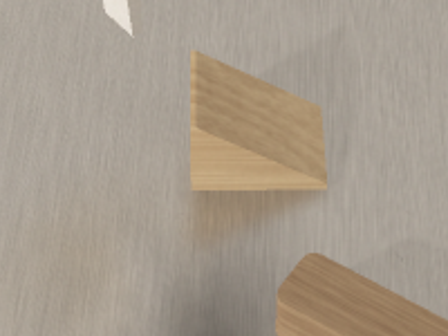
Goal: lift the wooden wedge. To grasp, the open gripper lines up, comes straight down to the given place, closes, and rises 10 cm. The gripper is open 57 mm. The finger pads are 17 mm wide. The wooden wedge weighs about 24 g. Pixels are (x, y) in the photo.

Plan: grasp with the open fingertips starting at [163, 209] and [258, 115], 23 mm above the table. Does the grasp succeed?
No.
